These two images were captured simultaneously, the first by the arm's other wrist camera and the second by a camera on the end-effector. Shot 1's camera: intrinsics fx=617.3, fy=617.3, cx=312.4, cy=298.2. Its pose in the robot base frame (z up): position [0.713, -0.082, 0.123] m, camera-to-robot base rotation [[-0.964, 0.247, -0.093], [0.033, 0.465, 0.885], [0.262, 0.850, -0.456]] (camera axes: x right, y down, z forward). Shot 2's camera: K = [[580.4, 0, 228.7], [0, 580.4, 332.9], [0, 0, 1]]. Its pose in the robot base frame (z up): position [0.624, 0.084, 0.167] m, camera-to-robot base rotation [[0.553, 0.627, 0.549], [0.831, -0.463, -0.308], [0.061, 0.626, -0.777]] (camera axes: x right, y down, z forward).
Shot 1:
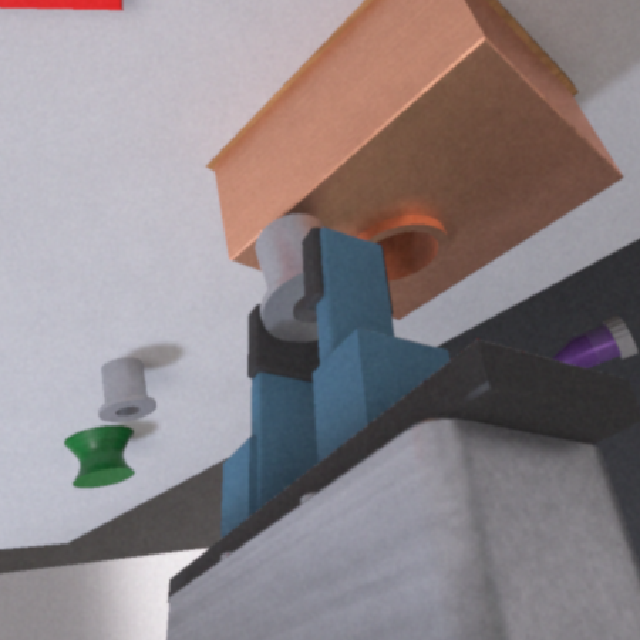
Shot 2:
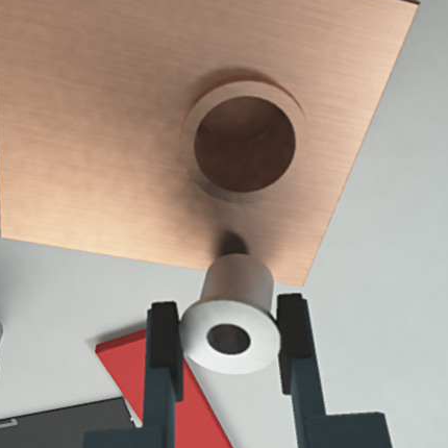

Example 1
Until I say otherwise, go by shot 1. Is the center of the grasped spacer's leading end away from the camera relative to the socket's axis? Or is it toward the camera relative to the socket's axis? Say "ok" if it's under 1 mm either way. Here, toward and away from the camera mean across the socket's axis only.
toward

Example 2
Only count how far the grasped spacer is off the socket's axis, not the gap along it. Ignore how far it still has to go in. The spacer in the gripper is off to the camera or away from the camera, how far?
To the camera, 25 mm.

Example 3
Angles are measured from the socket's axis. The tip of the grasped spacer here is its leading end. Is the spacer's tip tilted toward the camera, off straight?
No.

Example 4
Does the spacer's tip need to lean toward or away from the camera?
It needs to lean toward the camera.

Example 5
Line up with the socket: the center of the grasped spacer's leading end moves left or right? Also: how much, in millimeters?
right, 26 mm

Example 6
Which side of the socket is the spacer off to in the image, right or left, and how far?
Left, 26 mm
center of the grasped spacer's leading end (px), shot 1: [291, 242]
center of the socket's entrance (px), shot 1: [398, 257]
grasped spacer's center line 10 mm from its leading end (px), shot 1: [302, 270]
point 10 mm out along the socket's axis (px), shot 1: [408, 286]
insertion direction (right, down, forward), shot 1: [-0.20, -0.83, 0.52]
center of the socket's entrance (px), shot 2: [245, 147]
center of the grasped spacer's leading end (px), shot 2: [239, 281]
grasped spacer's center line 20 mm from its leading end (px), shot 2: [229, 334]
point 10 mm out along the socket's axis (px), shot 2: [247, 168]
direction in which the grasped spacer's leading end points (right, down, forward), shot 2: [0.13, -0.70, 0.71]
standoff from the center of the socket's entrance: 3 mm
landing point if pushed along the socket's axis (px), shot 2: [239, 274]
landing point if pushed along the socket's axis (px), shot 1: [289, 232]
